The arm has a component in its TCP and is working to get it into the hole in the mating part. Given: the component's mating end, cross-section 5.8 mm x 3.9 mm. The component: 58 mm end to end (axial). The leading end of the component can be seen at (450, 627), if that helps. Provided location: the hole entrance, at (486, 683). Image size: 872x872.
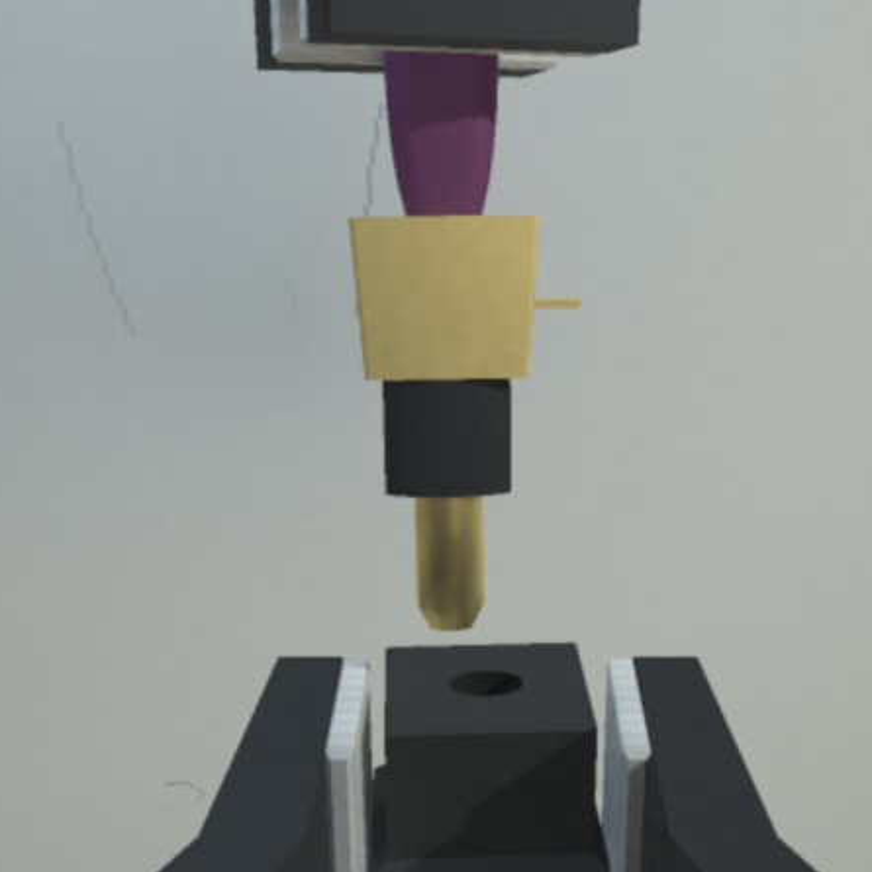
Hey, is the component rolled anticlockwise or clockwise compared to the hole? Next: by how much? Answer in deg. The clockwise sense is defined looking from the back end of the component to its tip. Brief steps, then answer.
Across its tip, its midline runs from (429, 627) to (472, 626)
Matched to the hole, that would run from (429, 627) to (472, 626)
So it's rolled about 0°
Answer: 0°
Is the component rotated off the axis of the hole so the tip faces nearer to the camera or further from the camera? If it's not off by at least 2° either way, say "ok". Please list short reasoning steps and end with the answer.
If it were straight, the component would be seen about 64° from end-on
It's seen about 75° from end-on
Its back end leans 75 - 64 = 11° further from the camera, so its tip points nearer to the camera
Answer: nearer
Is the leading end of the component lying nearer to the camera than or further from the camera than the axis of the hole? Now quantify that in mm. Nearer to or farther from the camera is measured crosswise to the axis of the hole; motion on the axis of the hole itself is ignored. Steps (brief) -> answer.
Tip at (450, 627), hole at (486, 683)
Gap along the axis ≈ 6.4 mm
Pushed straight in, it lands at (451, 693)
Its miss has a component of 10.0 px nearer to the camera
Scale that way ≈ 5.49 px/mm
Offset = 10.0 / 5.49 = 1.8 mm
Answer: 1.8 mm nearer
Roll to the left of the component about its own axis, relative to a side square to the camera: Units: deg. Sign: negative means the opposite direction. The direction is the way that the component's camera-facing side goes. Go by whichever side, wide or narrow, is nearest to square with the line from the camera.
-1
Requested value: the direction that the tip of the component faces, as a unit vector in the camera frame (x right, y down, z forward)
[0.01, 0.98, 0.20]
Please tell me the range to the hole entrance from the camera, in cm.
12.9 cm
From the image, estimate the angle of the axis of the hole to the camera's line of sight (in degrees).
62
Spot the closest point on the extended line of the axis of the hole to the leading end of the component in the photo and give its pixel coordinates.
(486, 617)
